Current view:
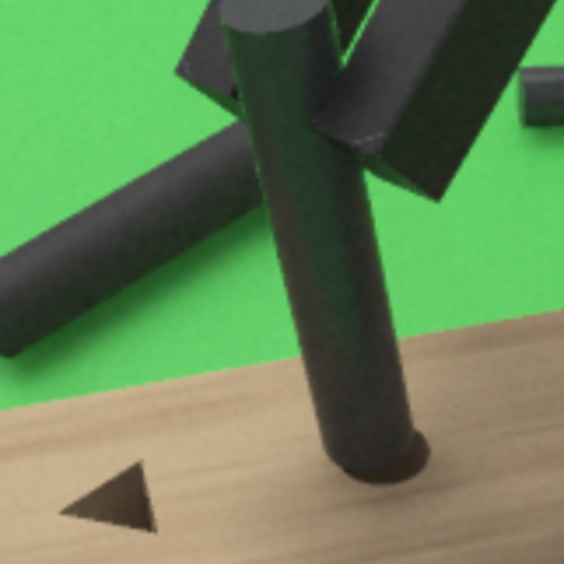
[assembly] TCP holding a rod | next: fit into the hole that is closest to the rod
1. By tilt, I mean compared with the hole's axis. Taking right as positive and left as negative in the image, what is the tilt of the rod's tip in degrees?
7°

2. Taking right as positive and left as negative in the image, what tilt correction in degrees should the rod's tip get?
-7°

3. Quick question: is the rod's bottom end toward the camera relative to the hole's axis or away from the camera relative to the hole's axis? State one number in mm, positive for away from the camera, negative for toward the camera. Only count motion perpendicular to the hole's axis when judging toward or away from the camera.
0.2

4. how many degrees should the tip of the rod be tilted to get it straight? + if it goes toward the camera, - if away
+2°

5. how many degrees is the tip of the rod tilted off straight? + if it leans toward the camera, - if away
-2°

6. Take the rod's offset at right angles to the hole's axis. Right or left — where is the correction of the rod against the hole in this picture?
Right

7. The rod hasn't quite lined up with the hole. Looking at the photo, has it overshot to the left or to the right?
It has overshot to the left.

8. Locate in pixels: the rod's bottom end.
(368, 436)

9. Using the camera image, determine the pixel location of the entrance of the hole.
(382, 452)

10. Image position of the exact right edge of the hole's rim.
(430, 450)

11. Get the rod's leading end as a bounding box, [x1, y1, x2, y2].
[322, 403, 414, 470]

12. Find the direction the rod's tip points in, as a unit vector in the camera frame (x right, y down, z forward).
[0.18, 0.72, 0.67]

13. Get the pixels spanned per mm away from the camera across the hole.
6.7

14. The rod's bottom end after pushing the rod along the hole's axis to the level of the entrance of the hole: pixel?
(368, 451)

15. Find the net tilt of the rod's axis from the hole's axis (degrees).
8°
